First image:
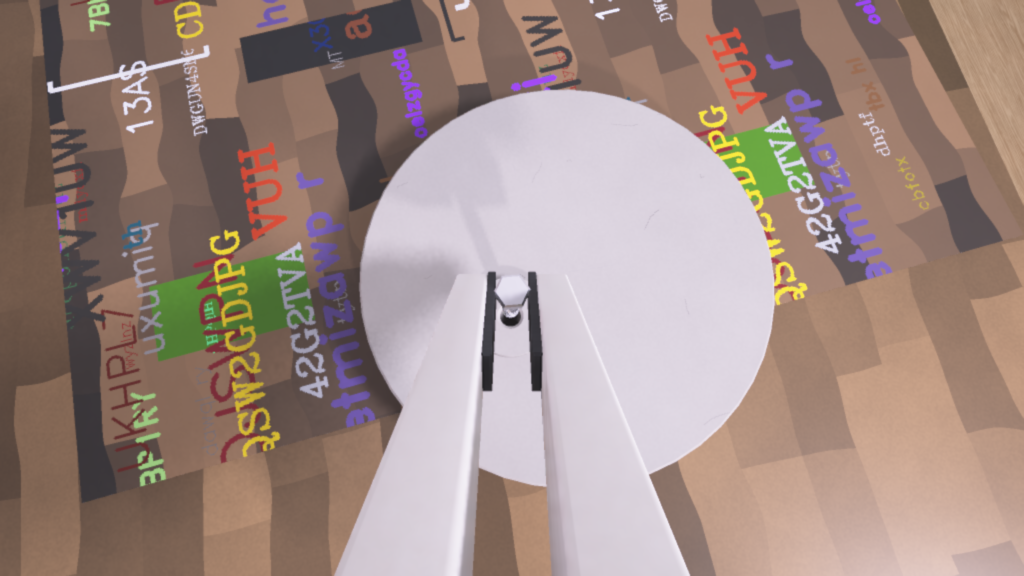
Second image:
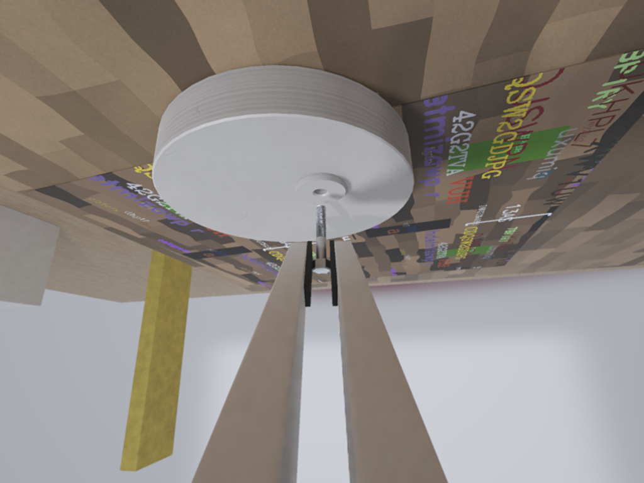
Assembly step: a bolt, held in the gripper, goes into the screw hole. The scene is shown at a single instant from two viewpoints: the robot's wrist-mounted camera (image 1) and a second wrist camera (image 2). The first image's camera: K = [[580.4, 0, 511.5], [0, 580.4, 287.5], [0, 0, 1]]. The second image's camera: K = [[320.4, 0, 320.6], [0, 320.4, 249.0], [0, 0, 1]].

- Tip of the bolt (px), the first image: (510, 309)
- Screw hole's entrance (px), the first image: (510, 315)
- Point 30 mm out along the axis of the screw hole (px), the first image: (510, 283)
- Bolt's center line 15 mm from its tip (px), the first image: (511, 299)
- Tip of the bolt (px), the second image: (320, 207)
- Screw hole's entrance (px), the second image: (320, 192)
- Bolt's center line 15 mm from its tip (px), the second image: (321, 242)
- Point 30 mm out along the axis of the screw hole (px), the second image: (322, 265)
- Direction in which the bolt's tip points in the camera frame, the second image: [-0.01, -0.92, 0.40]
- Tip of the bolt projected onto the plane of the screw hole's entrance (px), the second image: (320, 193)
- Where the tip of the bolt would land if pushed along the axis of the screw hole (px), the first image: (510, 315)
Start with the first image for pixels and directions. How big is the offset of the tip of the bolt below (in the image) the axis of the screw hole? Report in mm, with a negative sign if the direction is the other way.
-0.2
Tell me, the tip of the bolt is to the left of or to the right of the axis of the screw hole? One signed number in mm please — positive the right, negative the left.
0.0
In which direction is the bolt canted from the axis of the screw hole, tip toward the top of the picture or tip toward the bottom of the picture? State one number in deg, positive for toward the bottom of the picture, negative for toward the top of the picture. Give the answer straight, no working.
-5.2
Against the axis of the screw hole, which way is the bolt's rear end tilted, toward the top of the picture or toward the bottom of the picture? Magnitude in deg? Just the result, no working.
5.2° down
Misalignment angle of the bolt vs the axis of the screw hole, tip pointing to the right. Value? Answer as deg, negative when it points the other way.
-0.9
